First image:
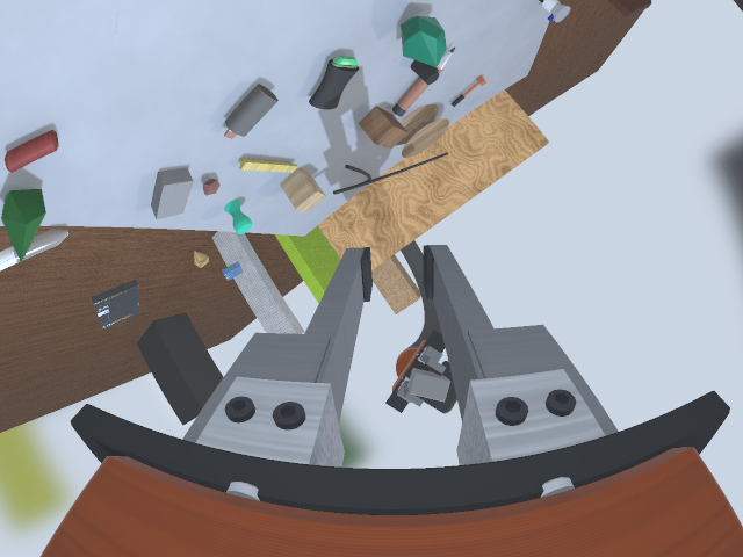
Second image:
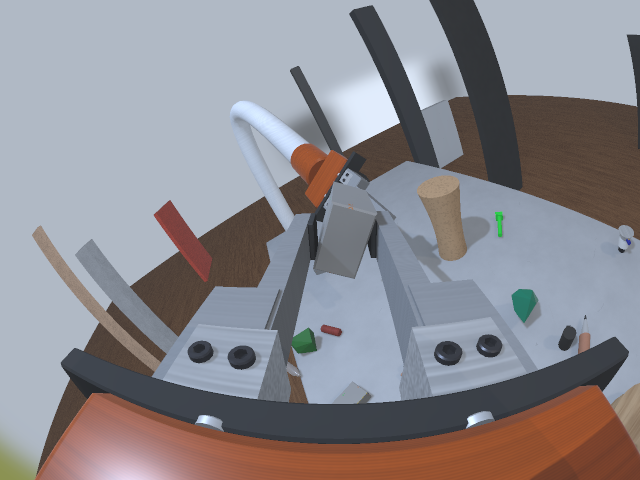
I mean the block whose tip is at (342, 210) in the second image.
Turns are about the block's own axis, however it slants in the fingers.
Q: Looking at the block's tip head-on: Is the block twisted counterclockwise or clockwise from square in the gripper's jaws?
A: Counterclockwise
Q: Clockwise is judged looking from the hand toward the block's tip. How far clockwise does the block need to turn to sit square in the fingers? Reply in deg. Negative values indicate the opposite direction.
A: -18
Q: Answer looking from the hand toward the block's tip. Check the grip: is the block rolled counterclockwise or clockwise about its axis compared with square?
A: Clockwise
